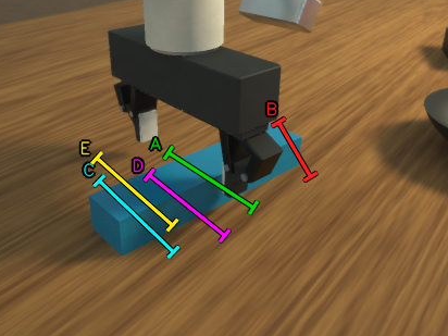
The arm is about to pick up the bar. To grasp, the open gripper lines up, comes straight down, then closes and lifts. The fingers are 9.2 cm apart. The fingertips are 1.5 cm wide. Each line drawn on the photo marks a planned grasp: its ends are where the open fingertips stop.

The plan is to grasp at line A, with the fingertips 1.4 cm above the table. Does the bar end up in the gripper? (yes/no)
yes
